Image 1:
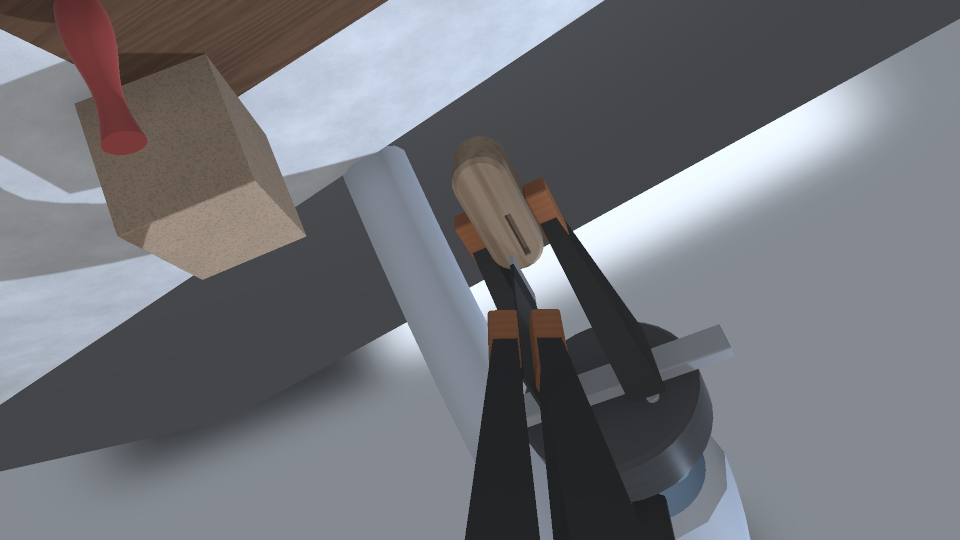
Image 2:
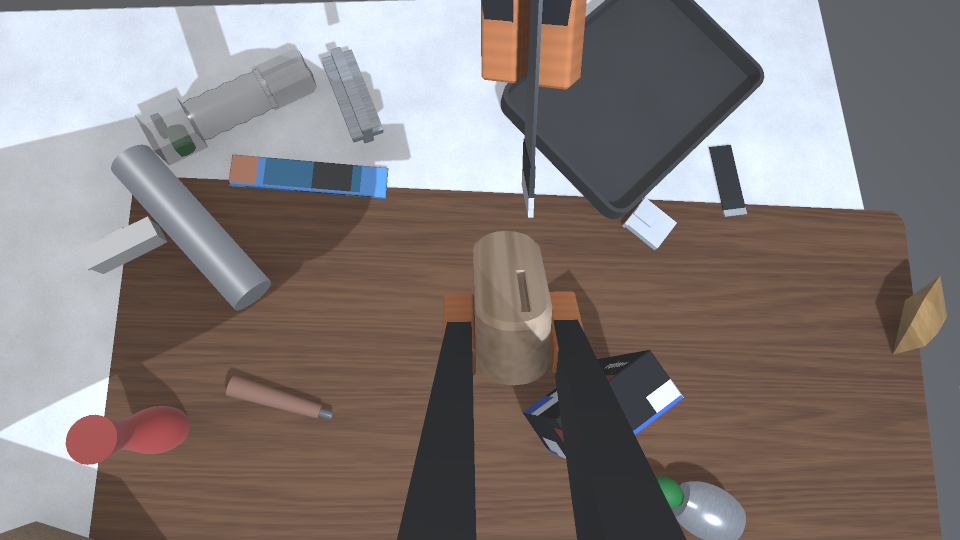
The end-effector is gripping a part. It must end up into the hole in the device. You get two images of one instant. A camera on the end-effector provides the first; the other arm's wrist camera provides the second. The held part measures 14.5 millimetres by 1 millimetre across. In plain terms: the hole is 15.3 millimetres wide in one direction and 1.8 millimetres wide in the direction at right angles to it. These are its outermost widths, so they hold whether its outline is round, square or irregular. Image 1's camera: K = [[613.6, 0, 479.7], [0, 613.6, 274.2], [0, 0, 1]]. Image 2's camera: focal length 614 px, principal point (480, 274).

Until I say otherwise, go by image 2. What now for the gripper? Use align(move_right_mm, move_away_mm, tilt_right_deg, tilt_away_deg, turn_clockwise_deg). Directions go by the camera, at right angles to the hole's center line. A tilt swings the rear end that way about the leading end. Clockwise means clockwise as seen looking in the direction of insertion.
align(0.0, -0.2, 0, 0, 0)
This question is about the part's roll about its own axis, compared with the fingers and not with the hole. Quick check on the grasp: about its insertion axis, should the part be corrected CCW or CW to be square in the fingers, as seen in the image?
CW
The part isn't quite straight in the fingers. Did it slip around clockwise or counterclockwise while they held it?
It slipped around counterclockwise, 25 degrees.
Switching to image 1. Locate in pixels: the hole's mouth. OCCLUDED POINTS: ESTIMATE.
(517, 235)
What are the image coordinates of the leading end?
(522, 276)
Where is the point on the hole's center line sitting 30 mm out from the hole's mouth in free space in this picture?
(524, 295)
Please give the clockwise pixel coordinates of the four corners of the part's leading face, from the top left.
(509, 256), (512, 255), (535, 294), (531, 295)
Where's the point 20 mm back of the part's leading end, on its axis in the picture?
(528, 323)
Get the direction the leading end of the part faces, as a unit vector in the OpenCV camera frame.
[-0.01, -0.57, 0.82]
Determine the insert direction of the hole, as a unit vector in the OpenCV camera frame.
[-0.01, -0.57, 0.82]
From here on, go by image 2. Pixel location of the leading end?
(527, 200)
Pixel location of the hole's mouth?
(523, 289)
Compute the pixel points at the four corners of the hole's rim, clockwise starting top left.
(516, 270), (524, 270), (530, 310), (522, 311)
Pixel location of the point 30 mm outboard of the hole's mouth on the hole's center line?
(528, 160)
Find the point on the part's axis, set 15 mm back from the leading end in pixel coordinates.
(530, 126)
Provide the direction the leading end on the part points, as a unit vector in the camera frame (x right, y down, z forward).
[0.00, 0.84, 0.55]
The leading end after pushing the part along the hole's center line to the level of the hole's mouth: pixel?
(523, 289)
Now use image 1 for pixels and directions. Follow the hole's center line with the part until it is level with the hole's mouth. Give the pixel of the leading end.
(517, 234)
